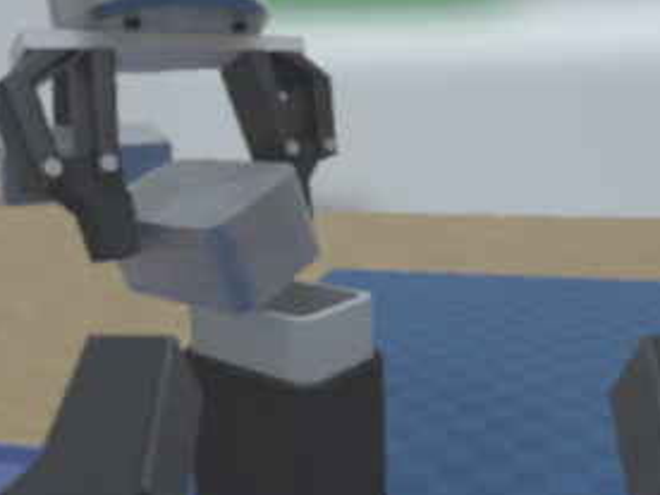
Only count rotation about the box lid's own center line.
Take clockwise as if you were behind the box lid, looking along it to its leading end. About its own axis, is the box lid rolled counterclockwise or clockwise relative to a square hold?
counterclockwise
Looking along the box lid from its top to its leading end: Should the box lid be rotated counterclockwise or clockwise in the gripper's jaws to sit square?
clockwise
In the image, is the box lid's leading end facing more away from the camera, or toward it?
away
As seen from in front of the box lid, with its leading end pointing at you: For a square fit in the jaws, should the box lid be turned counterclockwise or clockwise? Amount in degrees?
counterclockwise, 16°
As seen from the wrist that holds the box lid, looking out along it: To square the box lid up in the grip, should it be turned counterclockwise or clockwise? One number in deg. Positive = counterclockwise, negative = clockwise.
-16
